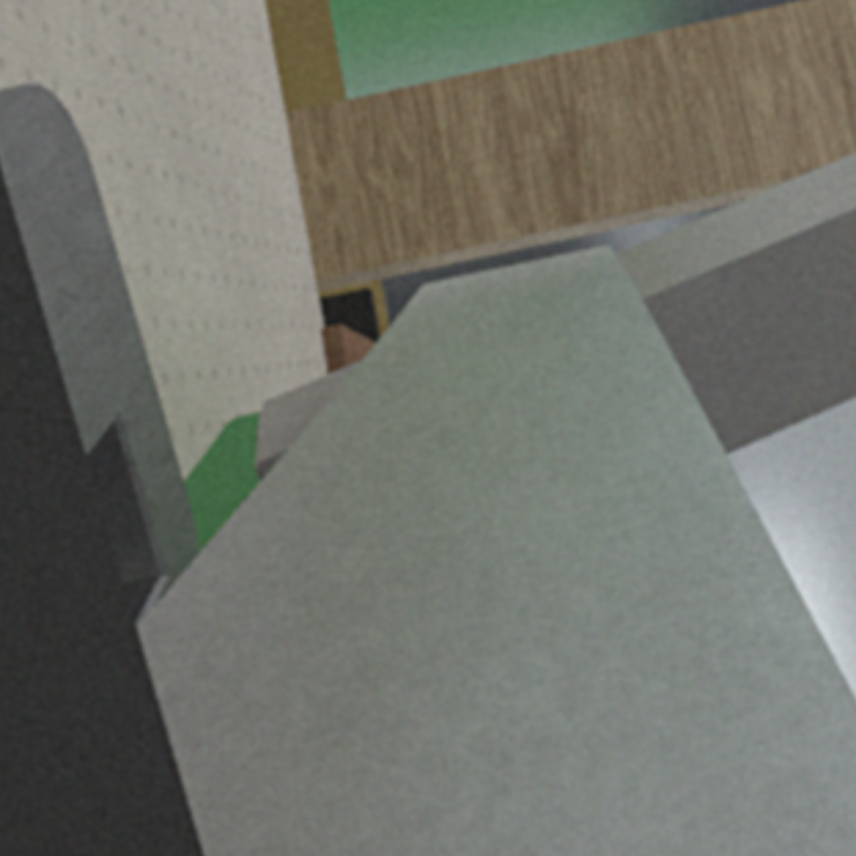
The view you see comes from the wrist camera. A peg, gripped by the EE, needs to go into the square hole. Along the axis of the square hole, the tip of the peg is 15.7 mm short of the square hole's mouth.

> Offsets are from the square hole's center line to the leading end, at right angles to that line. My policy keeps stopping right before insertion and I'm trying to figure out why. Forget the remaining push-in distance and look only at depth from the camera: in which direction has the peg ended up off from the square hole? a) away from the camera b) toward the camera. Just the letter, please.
b
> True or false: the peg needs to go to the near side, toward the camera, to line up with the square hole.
False
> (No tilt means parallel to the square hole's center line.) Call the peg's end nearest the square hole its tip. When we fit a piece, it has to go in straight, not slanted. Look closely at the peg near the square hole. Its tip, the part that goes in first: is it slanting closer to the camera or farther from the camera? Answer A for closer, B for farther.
A
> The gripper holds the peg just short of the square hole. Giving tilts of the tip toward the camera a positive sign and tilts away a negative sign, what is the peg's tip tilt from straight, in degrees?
+6.6°
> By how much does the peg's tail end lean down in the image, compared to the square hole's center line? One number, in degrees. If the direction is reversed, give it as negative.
-11.5
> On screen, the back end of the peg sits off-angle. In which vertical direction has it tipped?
Up
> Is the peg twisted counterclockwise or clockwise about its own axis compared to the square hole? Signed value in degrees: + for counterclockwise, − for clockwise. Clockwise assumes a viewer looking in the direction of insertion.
-1.1
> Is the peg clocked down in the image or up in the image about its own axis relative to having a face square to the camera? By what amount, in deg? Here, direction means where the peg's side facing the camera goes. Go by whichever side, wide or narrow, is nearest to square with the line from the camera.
20.1 deg down
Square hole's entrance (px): (118, 537)
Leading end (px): (290, 512)
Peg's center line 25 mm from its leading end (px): (562, 395)
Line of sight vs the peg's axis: 81.6 deg
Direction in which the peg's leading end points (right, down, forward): [-0.92, 0.37, -0.12]
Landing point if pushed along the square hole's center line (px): (109, 550)
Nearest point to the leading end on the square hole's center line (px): (295, 500)
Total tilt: 13.2 deg
